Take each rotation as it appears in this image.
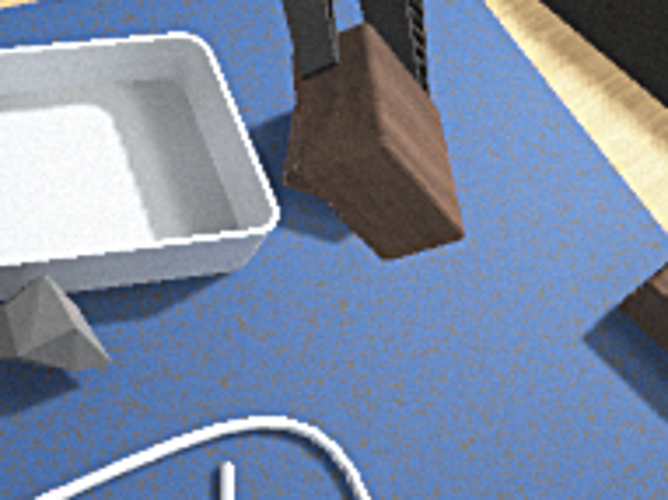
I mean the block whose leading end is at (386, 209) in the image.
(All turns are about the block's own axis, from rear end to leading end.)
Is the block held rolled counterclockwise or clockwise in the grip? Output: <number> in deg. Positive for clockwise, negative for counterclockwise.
4
